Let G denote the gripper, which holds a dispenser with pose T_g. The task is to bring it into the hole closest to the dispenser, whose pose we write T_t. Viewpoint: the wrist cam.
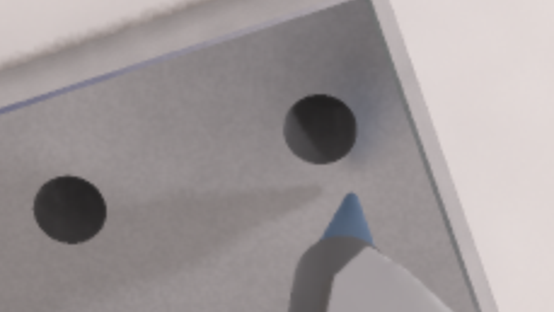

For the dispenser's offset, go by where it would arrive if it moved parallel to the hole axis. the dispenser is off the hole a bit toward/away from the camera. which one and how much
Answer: away, 7 mm
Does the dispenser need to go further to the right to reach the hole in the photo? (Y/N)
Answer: N
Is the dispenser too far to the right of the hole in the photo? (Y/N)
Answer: Y
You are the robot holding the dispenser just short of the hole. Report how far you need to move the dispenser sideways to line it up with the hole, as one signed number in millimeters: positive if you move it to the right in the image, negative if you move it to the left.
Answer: -5 mm
